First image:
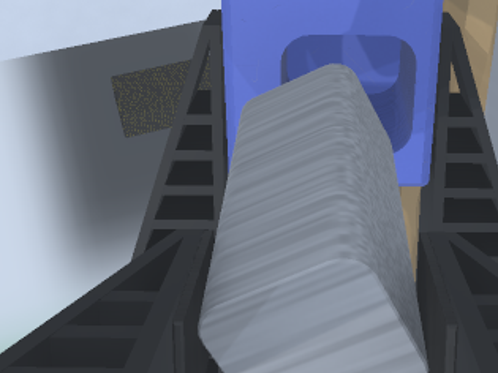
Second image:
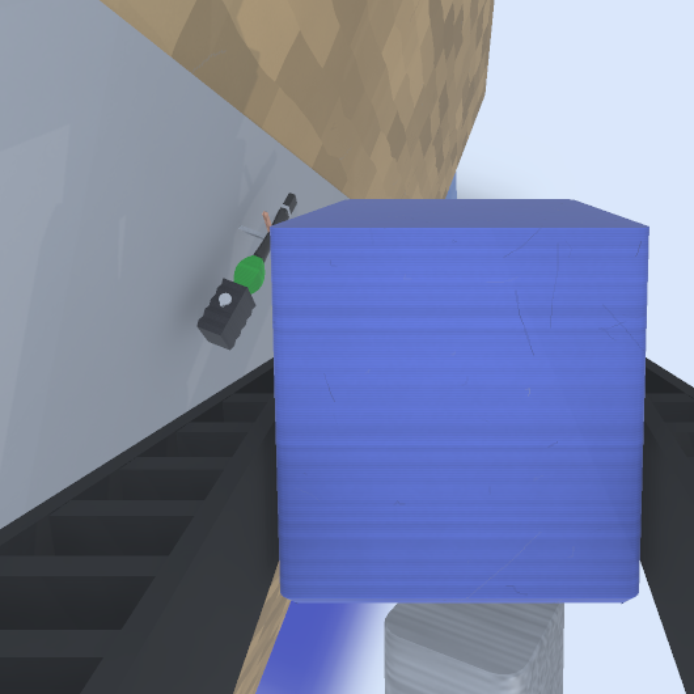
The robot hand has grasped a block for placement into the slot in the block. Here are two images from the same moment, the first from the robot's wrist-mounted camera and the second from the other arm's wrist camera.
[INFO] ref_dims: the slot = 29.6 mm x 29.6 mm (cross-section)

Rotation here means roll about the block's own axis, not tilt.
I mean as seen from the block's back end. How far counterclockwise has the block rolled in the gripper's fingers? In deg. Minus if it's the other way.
+27

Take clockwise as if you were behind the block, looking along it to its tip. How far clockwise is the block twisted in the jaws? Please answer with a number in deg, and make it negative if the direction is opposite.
-27
